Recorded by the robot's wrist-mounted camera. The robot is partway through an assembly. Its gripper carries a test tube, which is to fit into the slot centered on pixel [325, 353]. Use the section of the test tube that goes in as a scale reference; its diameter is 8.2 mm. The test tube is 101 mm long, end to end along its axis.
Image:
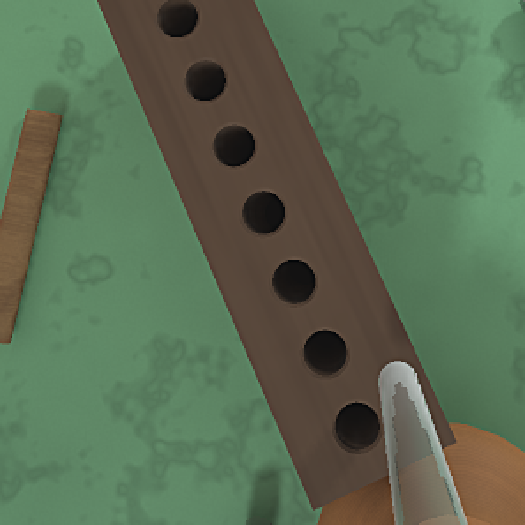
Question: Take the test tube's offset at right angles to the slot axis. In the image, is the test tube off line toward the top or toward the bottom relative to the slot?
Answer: Toward the bottom
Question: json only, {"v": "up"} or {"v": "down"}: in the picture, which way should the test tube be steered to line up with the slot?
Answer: {"v": "up"}
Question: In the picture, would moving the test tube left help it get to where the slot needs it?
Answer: Yes
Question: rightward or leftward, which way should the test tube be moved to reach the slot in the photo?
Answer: leftward
